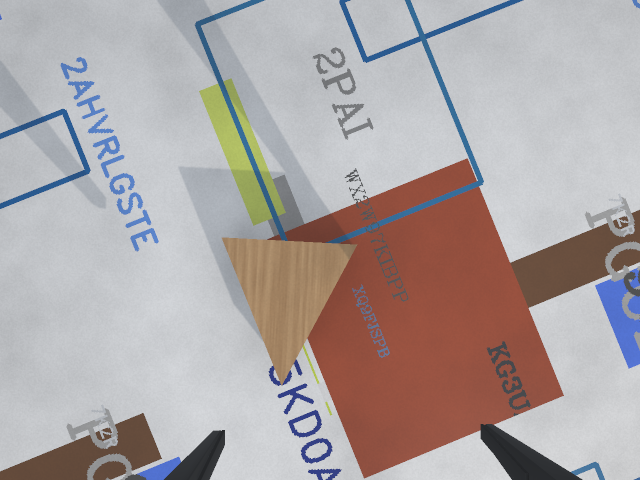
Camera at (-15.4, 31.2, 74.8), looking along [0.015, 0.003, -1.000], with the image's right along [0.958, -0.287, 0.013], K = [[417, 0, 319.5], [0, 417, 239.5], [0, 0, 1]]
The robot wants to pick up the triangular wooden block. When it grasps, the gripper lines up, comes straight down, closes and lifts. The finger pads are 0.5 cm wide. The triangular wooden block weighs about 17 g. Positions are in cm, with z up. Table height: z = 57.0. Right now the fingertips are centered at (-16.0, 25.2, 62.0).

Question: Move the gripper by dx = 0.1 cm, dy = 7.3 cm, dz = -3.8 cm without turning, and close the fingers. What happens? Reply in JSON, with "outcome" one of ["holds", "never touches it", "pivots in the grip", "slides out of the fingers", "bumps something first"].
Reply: {"outcome": "never touches it"}
